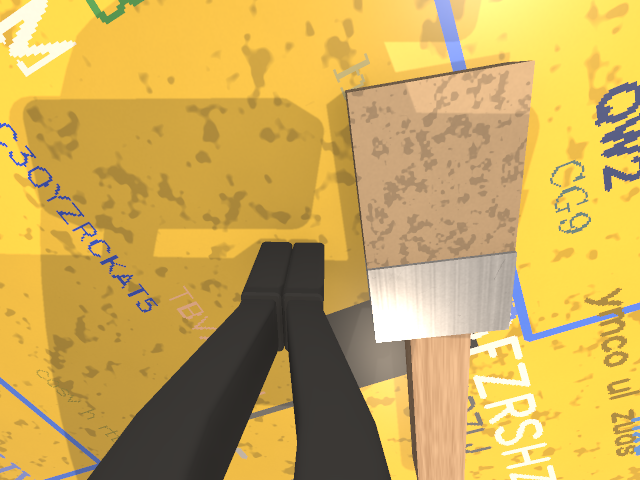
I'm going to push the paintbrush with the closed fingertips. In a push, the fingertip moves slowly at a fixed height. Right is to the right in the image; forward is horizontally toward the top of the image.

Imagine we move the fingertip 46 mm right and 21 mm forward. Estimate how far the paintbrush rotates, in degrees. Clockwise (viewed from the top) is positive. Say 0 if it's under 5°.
24

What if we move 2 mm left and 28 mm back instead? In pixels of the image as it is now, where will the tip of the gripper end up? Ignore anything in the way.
(291, 337)

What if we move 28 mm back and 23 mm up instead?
(289, 398)

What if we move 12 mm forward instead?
(293, 232)

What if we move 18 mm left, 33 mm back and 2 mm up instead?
(243, 353)
